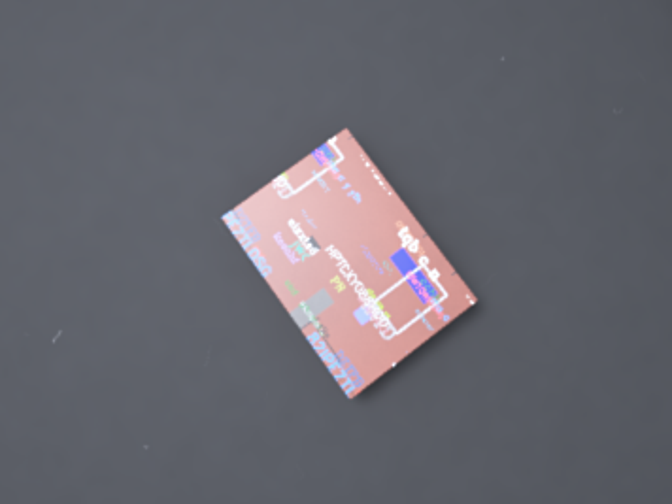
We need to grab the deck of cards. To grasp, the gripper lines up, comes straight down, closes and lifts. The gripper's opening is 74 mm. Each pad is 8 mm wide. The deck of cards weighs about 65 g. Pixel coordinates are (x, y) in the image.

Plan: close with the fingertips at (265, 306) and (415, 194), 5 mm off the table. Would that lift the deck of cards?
Yes
